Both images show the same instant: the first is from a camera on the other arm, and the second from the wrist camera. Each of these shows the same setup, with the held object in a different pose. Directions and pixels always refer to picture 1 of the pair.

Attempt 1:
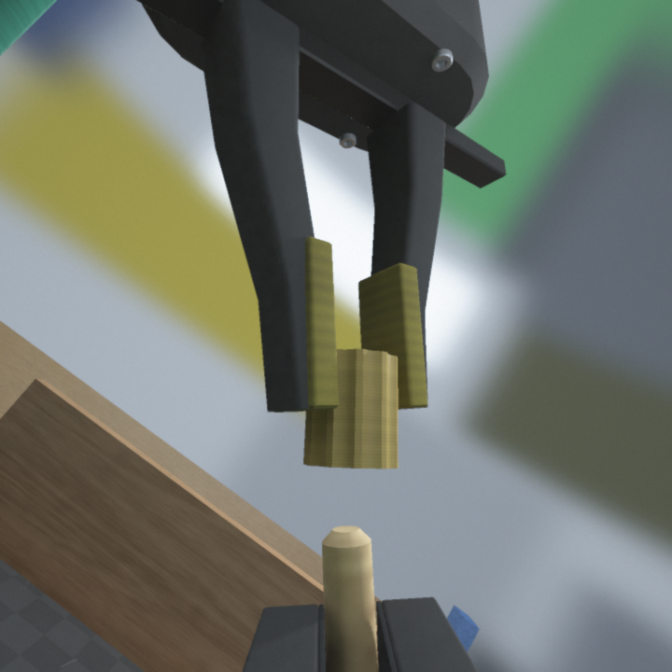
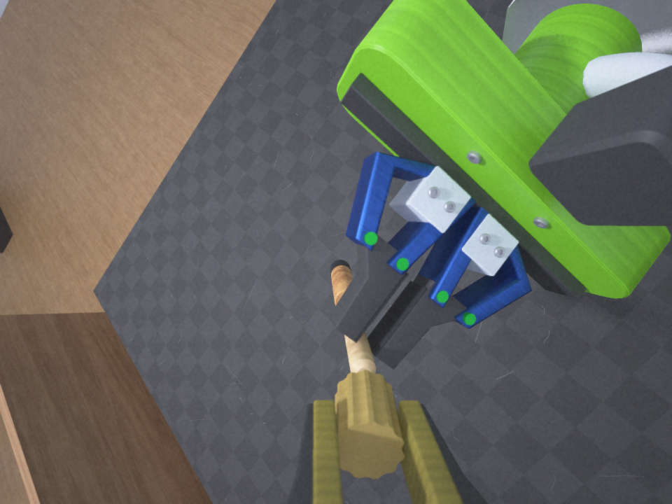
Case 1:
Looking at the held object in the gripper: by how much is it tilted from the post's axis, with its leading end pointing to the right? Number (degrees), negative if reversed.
-4.2
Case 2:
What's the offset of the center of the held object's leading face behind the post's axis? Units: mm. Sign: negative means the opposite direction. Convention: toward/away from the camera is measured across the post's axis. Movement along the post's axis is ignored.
0.9
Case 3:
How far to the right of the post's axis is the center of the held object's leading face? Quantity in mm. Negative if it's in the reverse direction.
1.4
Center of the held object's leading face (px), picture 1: (350,466)
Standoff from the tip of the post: 10.8 mm

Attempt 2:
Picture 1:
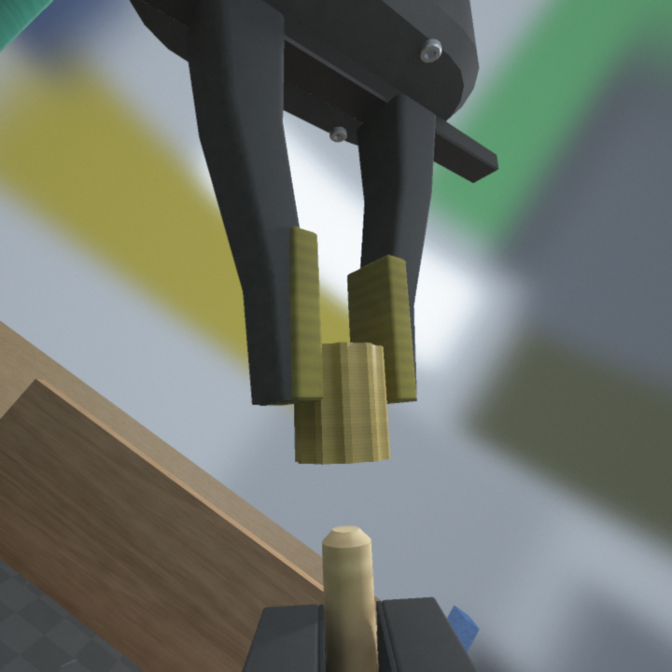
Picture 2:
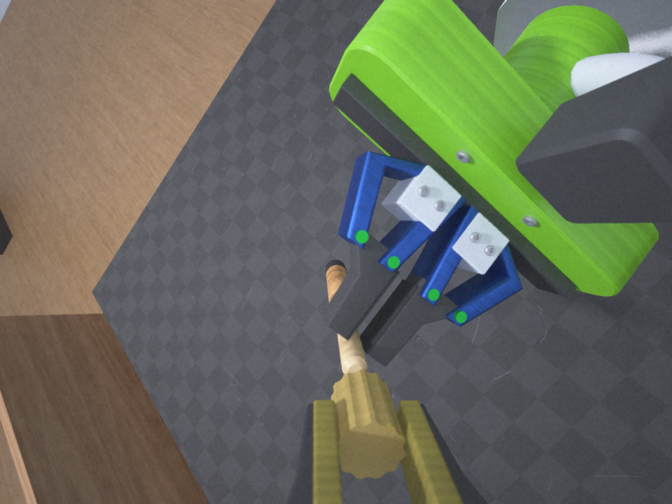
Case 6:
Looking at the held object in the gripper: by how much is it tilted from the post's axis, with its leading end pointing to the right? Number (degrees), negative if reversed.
0.0
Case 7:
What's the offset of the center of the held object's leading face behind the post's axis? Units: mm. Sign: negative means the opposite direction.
0.0
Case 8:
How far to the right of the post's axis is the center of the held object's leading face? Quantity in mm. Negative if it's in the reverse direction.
0.0
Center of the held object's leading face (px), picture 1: (342,459)
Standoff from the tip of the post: 12.0 mm

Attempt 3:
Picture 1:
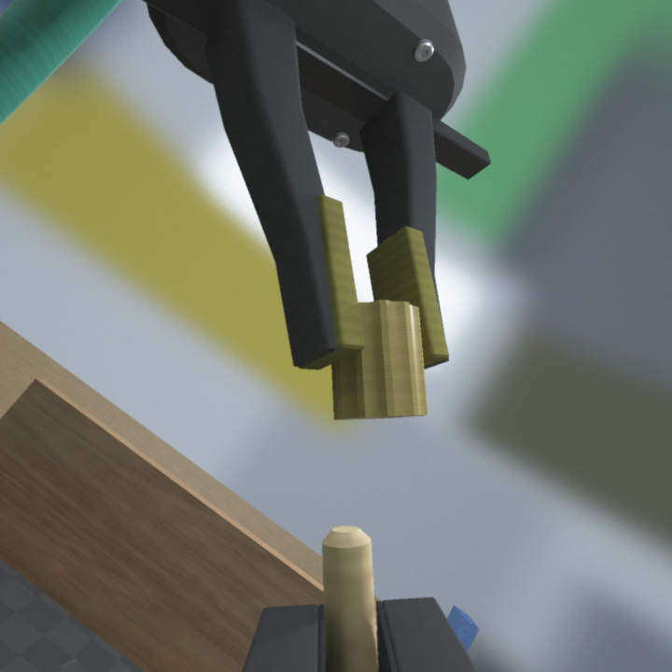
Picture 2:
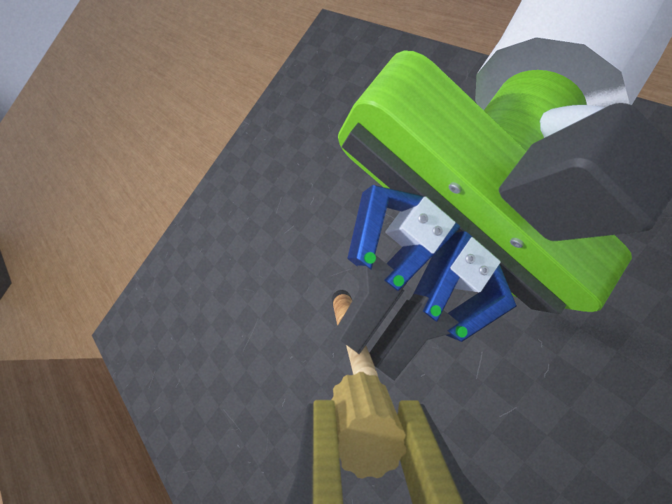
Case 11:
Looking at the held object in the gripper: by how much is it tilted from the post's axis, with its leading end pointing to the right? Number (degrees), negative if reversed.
0.2
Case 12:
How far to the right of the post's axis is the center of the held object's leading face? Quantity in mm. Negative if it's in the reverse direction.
7.5
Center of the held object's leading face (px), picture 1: (380,417)
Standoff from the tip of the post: 19.4 mm
